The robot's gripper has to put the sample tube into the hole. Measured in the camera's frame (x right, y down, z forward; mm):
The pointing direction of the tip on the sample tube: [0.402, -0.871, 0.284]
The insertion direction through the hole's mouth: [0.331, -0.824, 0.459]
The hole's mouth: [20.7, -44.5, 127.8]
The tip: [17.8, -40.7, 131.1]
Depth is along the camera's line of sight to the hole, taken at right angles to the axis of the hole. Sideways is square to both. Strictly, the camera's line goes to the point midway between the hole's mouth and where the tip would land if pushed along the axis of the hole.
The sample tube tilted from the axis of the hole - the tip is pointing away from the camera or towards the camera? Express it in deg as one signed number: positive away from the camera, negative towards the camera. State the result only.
-11
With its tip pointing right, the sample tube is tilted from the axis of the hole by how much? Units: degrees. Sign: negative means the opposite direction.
3
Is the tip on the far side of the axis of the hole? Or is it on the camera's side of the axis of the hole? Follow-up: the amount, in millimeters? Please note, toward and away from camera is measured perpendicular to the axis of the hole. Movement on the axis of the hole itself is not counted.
5 mm to the far side
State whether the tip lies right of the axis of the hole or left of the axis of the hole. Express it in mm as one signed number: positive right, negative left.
-1
